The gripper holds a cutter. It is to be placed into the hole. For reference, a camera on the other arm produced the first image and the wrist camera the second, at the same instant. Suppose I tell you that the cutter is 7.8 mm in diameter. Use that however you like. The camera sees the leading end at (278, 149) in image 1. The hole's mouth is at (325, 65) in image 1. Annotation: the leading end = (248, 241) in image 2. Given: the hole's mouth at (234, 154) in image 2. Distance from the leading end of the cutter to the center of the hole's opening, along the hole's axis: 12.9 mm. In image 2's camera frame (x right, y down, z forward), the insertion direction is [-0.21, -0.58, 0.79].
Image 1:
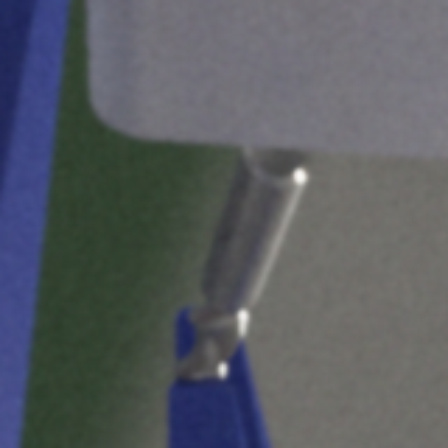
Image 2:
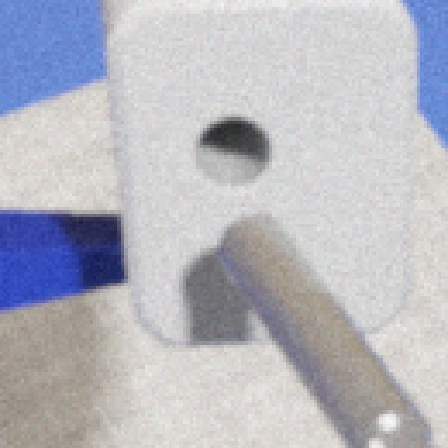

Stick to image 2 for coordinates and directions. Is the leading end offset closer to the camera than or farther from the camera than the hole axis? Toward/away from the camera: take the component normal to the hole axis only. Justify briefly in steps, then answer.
Image 2: leading end at (248, 241), hole at (234, 154)
Image 1: leading end at (278, 149), hole at (325, 65)
Let g be the gap along the axis, d the offset away from image 2's camera, and s the offset to the right in image 2
s ≈ -0.8 mm
In image 2 it looks 9.0 mm out along the axis: 0.38 g + 0.93 d + 0.01 s = 9.0
In image 1 it looks 9.5 mm out along the axis: 0.72 g - 0.08 d - 0.69 s = 9.5
Solving: g = 12.9 mm, d = 4.4 mm
=> farther

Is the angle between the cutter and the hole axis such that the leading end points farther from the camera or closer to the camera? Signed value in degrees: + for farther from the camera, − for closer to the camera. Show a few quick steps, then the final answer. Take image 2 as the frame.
Leading end at (248, 241)
30 mm back along its center line: (365, 405)
If it were straight, that would be at (284, 379)
The difference has a component of 51.6 px farther from the camera
At about 9.26 px/mm, that's 51.6 / 9.26 = 5.6 mm
Its back end leans asin(5.6 / 30) = 11° that way, so its leading end points closer to the camera
=> -11

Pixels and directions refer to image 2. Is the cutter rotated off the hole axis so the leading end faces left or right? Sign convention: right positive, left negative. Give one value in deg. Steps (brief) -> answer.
Leading end at (248, 241)
30 mm back along its center line: (365, 405)
If it were straight, that would be at (284, 379)
The difference has a component of 73.0 px right
At about 10.74 px/mm, that's 73.0 / 10.74 = 6.8 mm
Its back end leans asin(6.8 / 30) = 13° that way, so its leading end points left
=> -13
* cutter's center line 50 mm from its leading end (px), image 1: (215, 322)
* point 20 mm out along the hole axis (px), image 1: (316, 197)
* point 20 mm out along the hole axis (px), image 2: (254, 229)
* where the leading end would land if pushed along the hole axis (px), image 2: (236, 193)
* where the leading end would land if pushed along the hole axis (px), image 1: (283, 62)

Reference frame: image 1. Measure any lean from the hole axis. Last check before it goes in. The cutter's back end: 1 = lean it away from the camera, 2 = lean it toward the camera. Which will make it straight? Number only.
2

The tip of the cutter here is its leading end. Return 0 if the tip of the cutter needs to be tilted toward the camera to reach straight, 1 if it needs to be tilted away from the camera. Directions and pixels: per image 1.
1

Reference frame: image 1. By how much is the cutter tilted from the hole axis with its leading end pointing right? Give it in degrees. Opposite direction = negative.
9
